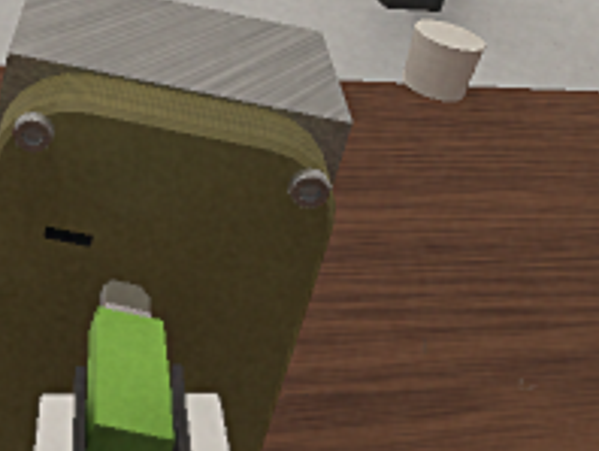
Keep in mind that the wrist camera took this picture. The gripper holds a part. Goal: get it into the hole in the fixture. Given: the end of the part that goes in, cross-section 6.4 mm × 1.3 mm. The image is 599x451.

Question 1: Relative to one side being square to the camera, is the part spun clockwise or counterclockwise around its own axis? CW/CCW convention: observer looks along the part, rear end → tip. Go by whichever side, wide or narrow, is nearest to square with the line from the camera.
Clockwise
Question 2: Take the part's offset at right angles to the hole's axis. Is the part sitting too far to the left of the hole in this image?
No
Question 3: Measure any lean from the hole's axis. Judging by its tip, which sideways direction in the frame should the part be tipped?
Right
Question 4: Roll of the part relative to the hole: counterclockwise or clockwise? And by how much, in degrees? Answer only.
Clockwise, 4°
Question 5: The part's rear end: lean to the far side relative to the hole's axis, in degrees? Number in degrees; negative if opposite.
-1
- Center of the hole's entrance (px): (68, 236)
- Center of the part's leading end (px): (124, 285)
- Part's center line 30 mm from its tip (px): (130, 445)
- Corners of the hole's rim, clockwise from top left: (45, 226), (93, 235), (90, 247), (43, 238)
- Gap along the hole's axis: 10 mm
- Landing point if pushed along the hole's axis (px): (127, 243)
